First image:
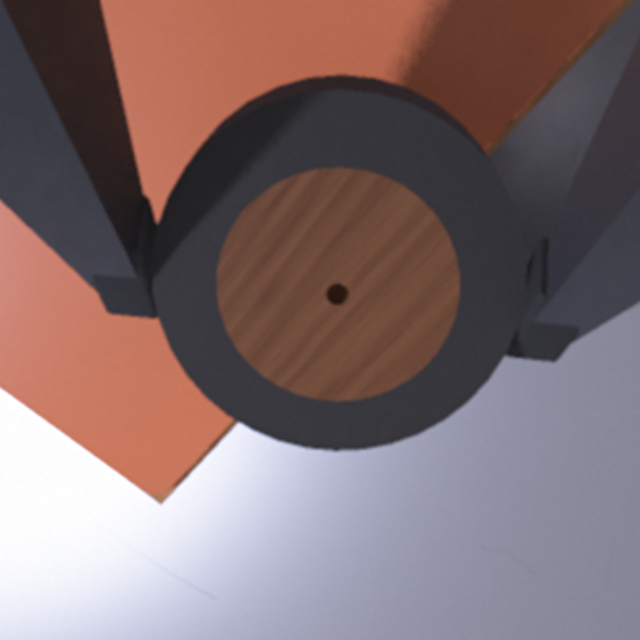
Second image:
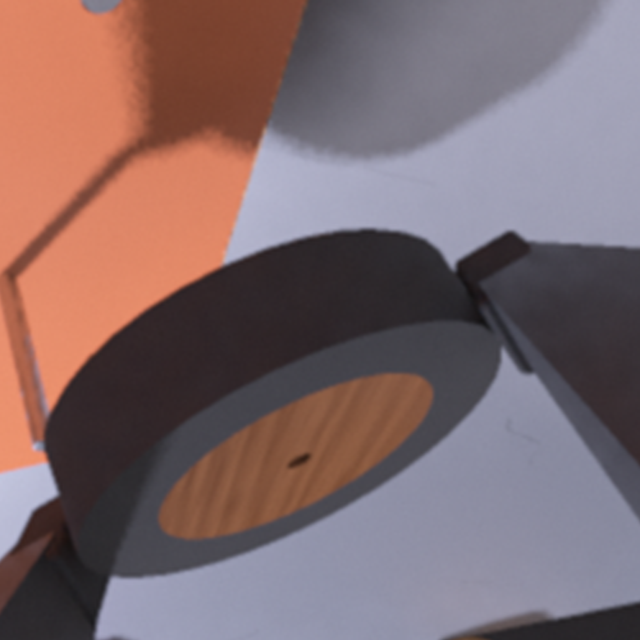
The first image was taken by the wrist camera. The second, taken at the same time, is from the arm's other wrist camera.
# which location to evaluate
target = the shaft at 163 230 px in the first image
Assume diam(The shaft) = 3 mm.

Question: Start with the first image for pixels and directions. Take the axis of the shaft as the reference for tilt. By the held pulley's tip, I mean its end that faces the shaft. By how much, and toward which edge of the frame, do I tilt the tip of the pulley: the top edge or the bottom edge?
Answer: 2° toward the bottom edge

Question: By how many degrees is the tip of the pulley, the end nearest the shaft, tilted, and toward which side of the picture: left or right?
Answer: 5° to the left

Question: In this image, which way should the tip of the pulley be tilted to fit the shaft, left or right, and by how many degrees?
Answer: Right, 5 degrees

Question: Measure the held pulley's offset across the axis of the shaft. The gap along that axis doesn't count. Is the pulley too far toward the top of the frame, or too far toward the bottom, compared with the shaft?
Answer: Too far toward the bottom

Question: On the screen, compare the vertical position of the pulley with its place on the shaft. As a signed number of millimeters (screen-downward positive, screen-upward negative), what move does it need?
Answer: -3 mm

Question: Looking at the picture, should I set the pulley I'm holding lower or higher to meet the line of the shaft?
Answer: higher

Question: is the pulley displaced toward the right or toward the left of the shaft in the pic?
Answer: toward the right

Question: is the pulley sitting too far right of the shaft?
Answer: yes

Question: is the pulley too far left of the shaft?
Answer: no
